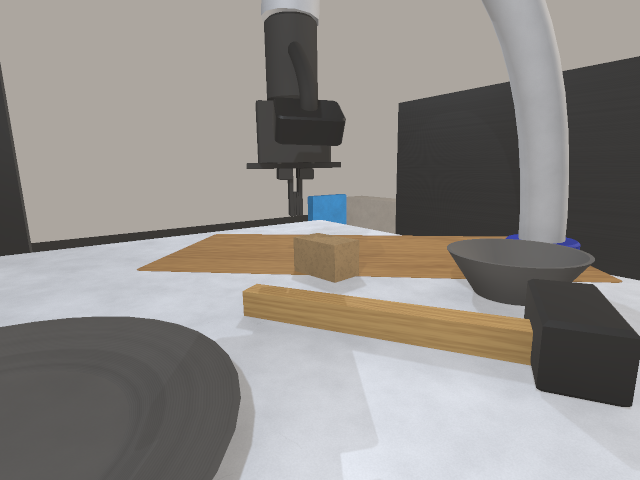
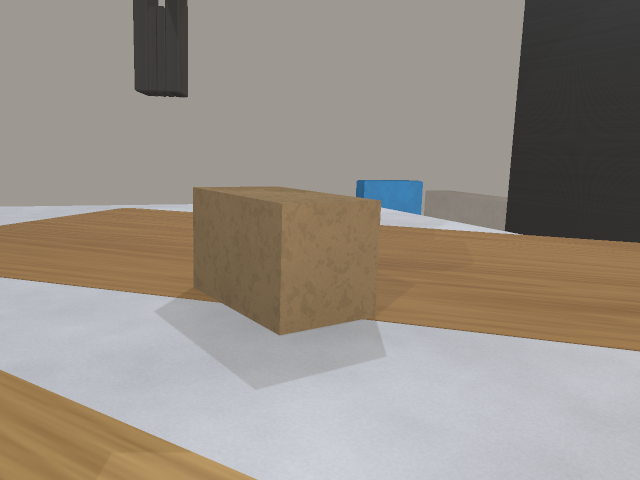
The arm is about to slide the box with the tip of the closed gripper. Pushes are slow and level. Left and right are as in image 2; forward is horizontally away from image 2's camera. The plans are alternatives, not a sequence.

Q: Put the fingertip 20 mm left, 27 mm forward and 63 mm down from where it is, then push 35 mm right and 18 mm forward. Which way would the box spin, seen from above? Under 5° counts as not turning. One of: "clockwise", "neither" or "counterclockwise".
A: clockwise

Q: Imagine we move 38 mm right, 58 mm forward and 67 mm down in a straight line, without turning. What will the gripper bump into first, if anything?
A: The box

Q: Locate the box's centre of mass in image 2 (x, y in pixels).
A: [278, 247]

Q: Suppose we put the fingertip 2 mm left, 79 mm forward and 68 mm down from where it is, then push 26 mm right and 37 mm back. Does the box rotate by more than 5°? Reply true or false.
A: false

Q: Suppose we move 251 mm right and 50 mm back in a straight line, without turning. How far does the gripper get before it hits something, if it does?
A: All the way

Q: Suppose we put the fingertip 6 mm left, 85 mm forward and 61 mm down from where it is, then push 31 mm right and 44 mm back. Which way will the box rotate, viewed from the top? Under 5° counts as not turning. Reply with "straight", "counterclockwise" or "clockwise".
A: straight

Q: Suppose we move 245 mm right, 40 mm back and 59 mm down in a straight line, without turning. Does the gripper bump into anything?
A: Yes.

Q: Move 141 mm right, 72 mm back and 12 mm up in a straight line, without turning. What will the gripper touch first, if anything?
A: Nothing

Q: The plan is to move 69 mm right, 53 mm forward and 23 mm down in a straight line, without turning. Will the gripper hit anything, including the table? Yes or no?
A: No

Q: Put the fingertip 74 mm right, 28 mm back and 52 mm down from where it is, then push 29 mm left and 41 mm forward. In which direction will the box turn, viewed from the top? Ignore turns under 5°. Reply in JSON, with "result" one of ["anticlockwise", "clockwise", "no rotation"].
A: {"result": "no rotation"}
